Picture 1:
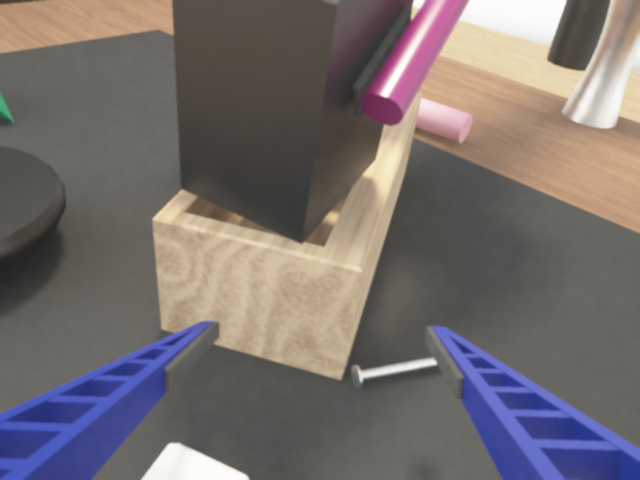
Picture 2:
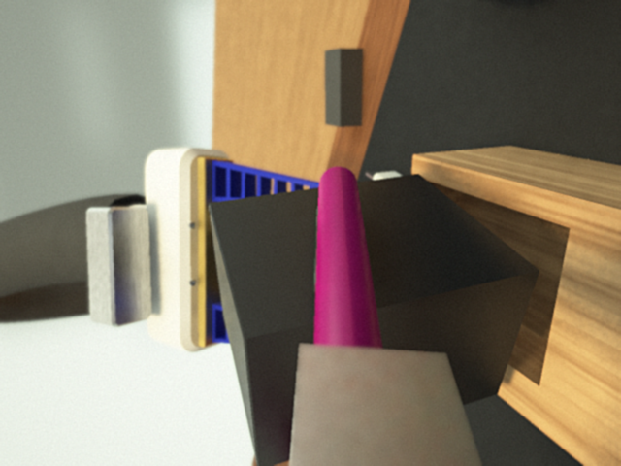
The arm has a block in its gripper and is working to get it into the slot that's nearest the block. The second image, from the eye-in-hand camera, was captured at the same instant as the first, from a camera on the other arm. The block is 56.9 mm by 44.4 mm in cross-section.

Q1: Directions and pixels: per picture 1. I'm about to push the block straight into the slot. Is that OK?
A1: No. Tilt the block's back end 7° to the far side, pivoting on its leading end. Twist it 12° counterclockwise, as seen from its back end. Move the block 0.8 mm left and 1.4 mm to the far side. Then guide it straight in.
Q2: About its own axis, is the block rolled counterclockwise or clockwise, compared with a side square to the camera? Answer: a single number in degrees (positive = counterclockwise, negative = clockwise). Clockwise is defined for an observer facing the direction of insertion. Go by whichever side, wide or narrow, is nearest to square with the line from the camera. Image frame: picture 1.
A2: -27
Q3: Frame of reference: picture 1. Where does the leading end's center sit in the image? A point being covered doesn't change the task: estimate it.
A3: [285, 174]
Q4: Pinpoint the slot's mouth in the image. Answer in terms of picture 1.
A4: [282, 185]
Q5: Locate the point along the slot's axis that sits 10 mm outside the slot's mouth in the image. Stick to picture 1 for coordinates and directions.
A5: [284, 160]
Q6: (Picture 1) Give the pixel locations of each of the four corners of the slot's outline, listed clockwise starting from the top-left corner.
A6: [250, 139], [362, 164], [324, 247], [183, 212]
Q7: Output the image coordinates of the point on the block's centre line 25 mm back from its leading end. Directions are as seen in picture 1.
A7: [292, 109]
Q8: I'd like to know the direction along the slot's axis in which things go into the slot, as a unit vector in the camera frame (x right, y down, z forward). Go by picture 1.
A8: [-0.11, 0.81, 0.58]
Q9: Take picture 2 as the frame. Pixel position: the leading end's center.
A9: [456, 274]
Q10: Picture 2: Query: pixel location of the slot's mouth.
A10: [472, 269]
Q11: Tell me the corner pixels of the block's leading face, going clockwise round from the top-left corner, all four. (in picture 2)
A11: [420, 175], [539, 270], [498, 391], [405, 276]
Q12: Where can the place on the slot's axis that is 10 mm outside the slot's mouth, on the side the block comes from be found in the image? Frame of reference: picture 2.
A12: [447, 275]
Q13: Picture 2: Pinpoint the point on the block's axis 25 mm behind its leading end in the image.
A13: [384, 290]
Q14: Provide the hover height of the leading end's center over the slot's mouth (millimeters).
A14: 5.5
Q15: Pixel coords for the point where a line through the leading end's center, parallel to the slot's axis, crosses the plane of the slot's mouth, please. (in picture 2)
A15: [469, 271]
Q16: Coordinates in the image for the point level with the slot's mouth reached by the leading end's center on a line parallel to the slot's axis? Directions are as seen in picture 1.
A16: [284, 188]
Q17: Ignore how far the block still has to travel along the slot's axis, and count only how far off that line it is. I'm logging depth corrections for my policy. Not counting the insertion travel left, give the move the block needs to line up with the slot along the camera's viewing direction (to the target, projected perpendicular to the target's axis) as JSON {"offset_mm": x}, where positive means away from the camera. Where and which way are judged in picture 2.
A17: {"offset_mm": -1.5}
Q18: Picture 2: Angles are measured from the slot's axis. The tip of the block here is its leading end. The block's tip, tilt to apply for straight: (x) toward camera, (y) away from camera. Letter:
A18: y
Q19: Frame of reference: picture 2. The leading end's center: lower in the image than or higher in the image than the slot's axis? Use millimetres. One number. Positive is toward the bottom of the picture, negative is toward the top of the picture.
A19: 0.4
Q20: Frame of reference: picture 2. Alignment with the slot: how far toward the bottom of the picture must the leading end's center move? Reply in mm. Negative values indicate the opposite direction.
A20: -0.4
